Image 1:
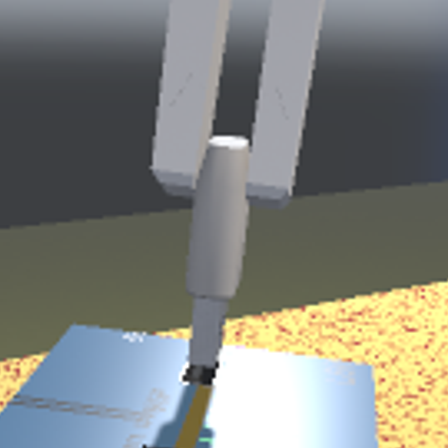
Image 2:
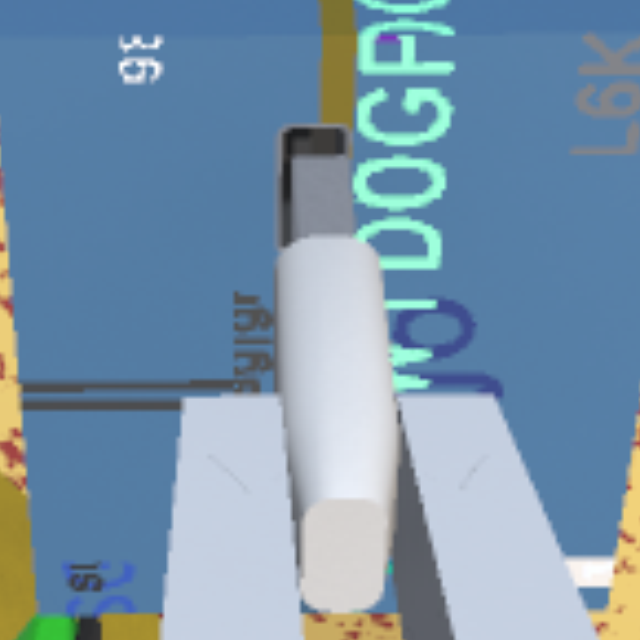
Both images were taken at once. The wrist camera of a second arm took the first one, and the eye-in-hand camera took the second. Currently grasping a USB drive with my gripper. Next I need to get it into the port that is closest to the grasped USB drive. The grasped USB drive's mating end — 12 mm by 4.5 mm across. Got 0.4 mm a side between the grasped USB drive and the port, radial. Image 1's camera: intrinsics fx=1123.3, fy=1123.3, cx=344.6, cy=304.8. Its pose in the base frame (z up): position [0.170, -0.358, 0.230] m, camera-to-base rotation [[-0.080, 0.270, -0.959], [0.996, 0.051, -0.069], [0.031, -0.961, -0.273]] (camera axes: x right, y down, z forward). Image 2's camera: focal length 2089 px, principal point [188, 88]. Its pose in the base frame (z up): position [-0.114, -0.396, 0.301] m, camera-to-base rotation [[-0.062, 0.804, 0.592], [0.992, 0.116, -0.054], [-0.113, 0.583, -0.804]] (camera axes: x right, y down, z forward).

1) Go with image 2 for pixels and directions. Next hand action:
It's lined up and straight, so slide it straight in.
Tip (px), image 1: [205, 354]
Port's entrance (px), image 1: [201, 371]
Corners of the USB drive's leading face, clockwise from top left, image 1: [196, 342], [222, 345], [214, 368], [187, 364]
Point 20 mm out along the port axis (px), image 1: [214, 256]
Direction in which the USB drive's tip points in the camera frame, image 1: [-0.14, 0.95, 0.27]
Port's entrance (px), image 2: [312, 190]
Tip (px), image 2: [318, 212]
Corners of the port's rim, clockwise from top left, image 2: [282, 128], [347, 128], [342, 249], [280, 250]
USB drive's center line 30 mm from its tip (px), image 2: [338, 488]
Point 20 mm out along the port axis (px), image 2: [325, 359]
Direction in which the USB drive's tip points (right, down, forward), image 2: [0.00, -0.59, 0.81]
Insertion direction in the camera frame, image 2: [0.00, -0.59, 0.81]
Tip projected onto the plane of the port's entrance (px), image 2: [316, 189]
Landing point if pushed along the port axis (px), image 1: [203, 371]

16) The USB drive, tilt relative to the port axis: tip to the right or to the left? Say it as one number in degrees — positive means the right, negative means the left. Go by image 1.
0
